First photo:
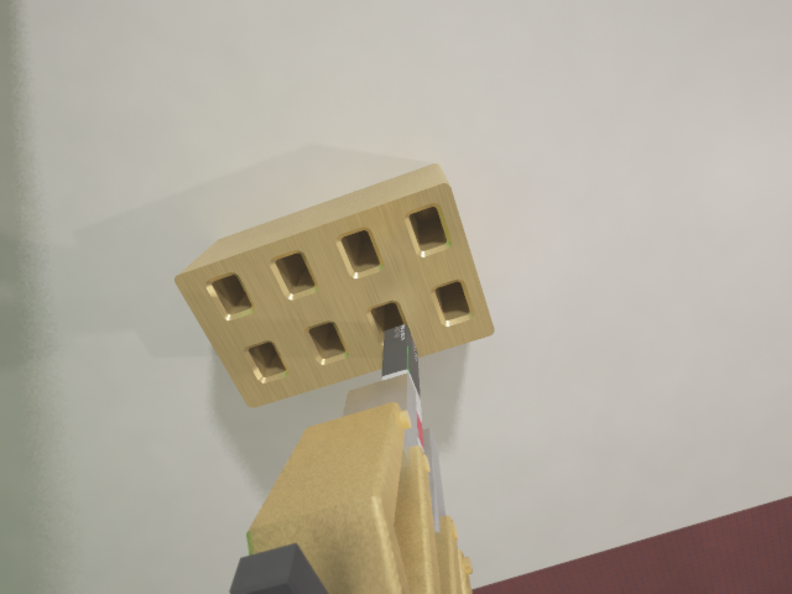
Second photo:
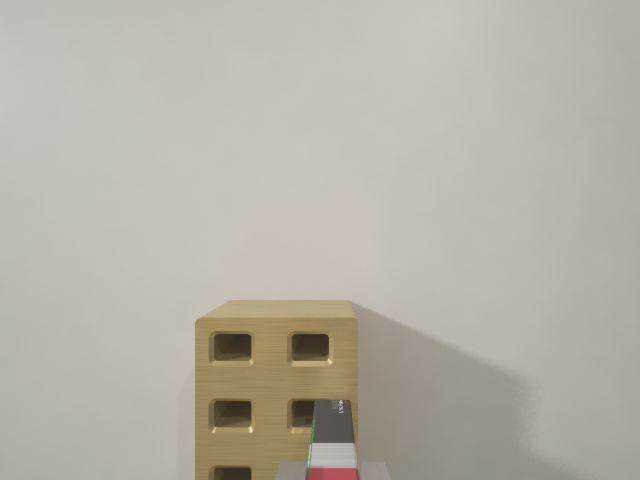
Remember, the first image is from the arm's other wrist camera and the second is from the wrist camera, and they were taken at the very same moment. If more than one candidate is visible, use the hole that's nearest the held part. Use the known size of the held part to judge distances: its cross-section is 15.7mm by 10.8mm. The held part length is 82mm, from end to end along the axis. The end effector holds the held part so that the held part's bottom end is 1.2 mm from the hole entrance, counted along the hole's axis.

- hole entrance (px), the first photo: (388, 323)
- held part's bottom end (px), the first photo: (401, 342)
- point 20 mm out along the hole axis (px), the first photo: (387, 346)
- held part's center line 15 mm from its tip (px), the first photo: (401, 359)
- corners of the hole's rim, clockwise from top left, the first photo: (369, 311), (395, 303), (407, 335), (382, 343)
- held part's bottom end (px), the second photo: (332, 412)
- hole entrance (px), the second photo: (310, 415)
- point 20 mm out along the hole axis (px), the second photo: (307, 439)
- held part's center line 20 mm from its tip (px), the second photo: (332, 434)
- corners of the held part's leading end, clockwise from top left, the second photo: (314, 399), (350, 399), (350, 424), (314, 424)
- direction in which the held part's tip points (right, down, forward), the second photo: [0.00, 0.00, 1.00]
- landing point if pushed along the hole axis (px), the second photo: (332, 410)
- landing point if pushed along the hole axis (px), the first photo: (401, 340)
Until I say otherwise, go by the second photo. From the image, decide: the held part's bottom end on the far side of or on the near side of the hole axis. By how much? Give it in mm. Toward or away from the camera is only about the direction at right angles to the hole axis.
3 mm to the near side
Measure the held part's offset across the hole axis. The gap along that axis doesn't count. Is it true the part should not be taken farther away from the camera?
No
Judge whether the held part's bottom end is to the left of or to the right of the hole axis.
right
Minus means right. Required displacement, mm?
10 mm
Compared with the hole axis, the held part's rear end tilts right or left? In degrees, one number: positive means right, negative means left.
0
